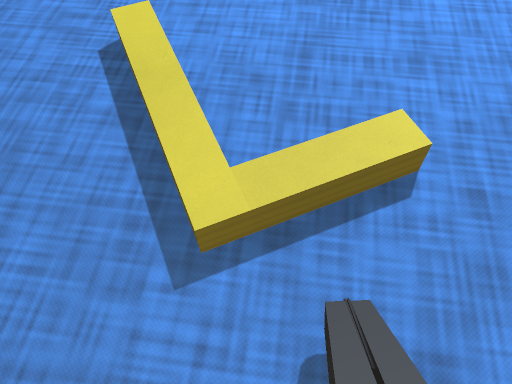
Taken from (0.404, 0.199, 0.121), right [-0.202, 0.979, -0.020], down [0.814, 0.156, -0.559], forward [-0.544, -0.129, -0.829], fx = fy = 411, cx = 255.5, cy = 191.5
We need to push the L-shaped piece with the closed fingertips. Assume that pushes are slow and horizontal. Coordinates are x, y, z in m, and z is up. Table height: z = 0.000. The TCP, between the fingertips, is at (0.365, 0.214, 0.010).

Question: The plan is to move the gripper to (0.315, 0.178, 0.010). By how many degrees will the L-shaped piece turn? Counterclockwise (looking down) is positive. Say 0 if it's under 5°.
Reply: 0

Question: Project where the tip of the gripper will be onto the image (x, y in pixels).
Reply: (252, 152)
